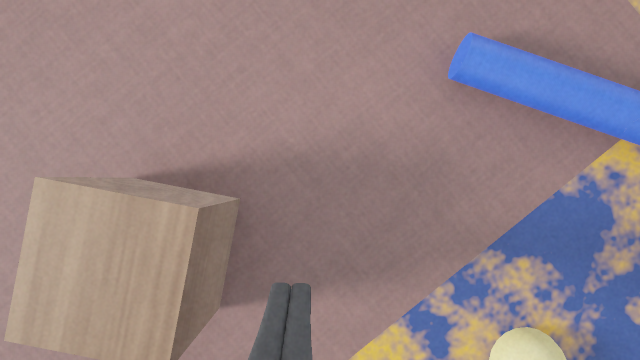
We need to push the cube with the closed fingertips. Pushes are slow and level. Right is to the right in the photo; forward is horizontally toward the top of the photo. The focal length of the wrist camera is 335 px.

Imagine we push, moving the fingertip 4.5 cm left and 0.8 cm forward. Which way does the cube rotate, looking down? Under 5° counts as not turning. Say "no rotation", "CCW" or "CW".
no rotation
